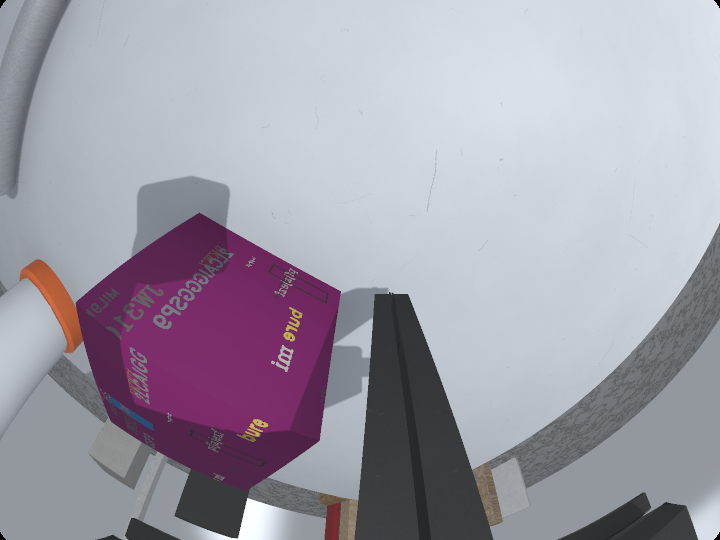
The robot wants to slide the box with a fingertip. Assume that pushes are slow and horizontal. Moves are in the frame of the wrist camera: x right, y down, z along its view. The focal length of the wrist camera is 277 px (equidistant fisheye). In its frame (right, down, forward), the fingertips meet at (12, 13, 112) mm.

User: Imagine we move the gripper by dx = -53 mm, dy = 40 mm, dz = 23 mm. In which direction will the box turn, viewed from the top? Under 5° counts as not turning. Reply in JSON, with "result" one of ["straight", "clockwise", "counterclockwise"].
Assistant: {"result": "clockwise"}

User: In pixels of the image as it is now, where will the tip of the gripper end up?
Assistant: (283, 371)

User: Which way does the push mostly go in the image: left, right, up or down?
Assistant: left

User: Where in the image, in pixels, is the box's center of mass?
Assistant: (211, 365)

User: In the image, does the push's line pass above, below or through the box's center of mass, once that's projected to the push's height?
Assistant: Below it
